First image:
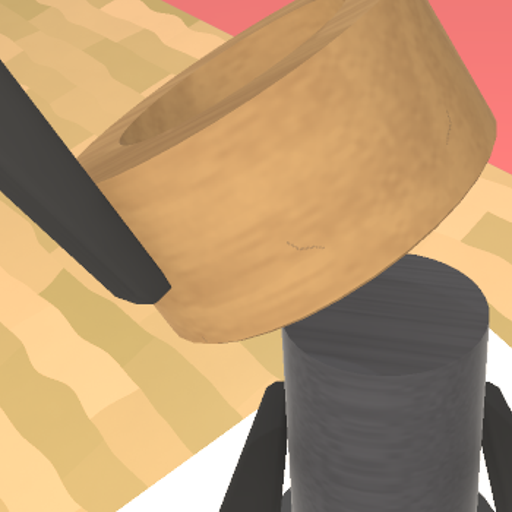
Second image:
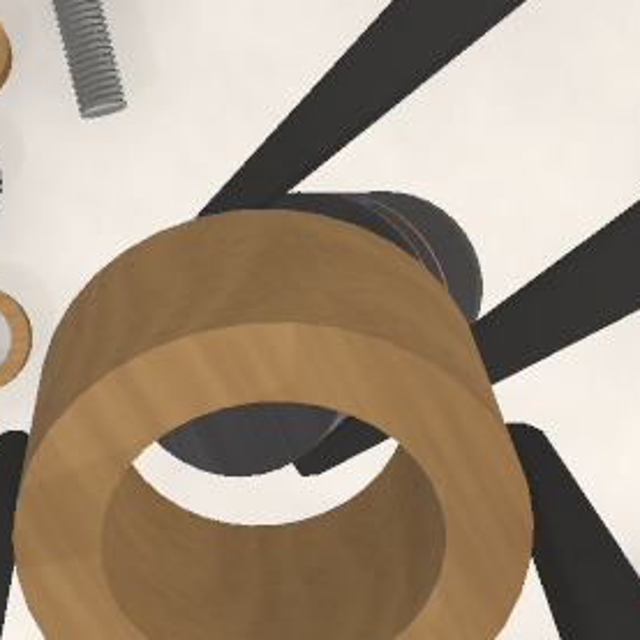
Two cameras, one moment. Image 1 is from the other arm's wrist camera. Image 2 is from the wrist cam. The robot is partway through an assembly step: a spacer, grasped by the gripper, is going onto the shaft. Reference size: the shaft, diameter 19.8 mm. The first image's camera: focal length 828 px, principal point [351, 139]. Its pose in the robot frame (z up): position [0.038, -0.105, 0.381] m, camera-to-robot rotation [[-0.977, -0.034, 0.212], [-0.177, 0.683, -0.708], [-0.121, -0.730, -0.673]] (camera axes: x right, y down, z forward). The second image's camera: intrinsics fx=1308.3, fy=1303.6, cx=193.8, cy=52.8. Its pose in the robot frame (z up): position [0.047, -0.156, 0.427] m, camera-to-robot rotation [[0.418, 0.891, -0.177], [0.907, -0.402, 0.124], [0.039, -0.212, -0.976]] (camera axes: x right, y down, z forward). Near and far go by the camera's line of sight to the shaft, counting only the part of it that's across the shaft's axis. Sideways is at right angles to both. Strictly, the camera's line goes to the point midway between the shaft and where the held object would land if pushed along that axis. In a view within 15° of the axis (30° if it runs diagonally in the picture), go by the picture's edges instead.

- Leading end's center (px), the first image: [329, 210]
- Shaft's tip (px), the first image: [384, 306]
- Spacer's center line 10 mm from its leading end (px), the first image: [265, 115]
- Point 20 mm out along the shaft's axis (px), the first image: [385, 112]
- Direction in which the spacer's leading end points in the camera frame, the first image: [0.52, 0.80, 0.29]
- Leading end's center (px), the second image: [260, 405]
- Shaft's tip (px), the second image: [231, 354]
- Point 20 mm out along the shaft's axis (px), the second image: [156, 388]
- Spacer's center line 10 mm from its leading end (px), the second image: [268, 495]
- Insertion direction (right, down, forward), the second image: [0.28, 0.10, 0.95]
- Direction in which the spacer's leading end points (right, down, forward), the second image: [0.00, -0.34, 0.94]
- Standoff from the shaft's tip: 12 mm
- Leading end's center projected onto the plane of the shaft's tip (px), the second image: [296, 382]
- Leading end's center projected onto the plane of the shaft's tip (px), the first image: [332, 327]
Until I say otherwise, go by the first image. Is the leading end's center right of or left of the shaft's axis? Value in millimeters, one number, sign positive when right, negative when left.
-5
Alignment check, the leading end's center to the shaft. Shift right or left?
Right
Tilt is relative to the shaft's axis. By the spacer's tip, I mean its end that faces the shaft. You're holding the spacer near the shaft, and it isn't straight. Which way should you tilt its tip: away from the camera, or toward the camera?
away
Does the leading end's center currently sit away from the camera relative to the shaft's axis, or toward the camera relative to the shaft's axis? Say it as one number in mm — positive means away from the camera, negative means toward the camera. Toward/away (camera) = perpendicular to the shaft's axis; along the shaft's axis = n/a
-3
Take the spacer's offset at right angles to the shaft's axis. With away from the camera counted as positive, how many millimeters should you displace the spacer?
3 mm
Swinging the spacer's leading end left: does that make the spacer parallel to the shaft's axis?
Yes
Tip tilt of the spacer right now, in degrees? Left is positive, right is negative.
-30°
